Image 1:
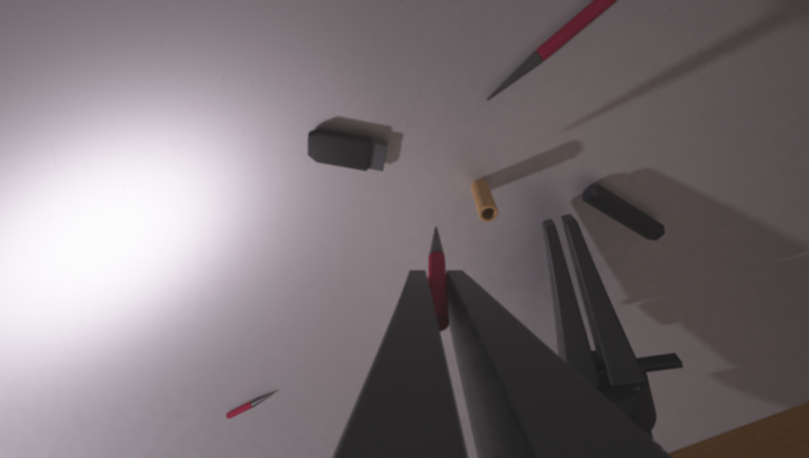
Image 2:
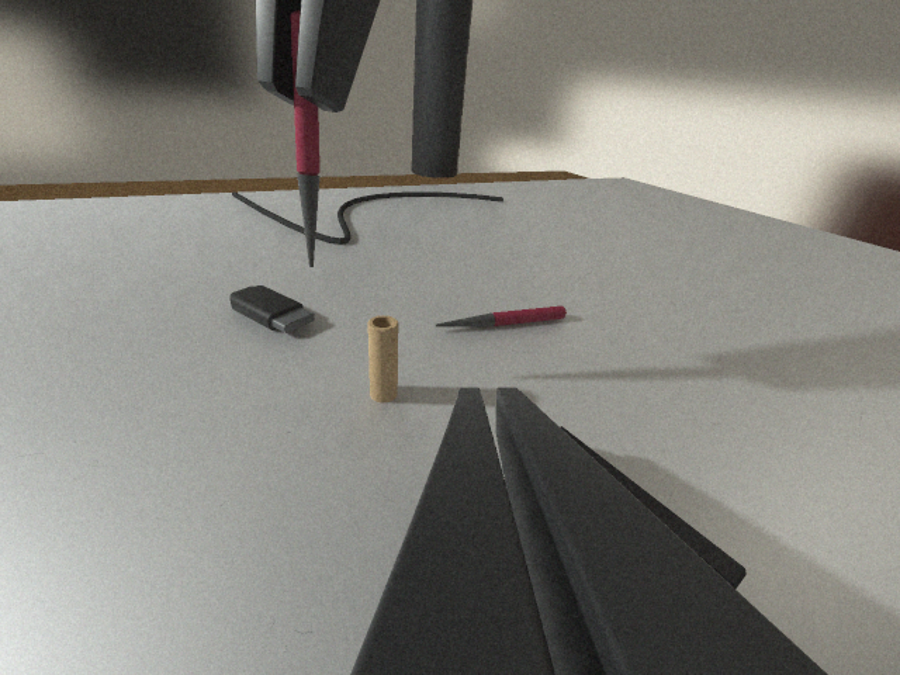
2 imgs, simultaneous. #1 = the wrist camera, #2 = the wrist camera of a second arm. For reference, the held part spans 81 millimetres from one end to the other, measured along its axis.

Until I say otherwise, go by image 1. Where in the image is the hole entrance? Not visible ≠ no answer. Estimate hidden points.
(488, 214)
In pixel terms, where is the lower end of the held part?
(436, 227)
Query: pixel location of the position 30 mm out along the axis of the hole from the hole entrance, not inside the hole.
(498, 243)
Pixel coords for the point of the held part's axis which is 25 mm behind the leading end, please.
(436, 248)
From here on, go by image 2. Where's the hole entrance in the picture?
(383, 322)
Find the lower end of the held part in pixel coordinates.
(311, 266)
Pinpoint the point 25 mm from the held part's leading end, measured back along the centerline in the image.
(309, 200)
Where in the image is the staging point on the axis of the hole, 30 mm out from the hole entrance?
(382, 248)
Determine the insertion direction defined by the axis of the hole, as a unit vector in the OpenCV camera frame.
[-0.08, 0.85, 0.53]
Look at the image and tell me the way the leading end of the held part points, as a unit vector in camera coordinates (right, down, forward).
[-0.10, 0.92, 0.38]
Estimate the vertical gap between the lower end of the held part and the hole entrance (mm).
15.5 mm
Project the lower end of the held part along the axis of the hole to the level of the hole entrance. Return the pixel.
(315, 302)
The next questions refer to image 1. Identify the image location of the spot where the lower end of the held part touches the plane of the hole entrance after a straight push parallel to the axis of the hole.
(434, 213)
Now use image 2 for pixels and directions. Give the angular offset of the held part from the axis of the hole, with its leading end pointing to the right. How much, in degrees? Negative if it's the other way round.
-3.3
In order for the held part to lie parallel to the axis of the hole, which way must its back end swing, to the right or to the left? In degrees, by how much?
Left, 3.3°
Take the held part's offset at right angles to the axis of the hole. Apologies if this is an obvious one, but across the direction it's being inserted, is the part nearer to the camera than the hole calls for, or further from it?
further
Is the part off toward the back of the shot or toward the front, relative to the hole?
Toward the back
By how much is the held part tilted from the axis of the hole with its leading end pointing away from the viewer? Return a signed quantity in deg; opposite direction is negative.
-8.6
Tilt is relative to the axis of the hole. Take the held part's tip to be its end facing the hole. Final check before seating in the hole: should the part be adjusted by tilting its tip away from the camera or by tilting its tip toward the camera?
It should be adjusted by tilting its tip 8.6° away from the camera.
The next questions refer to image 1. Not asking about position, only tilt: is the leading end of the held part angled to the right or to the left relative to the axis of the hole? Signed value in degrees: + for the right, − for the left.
0.1
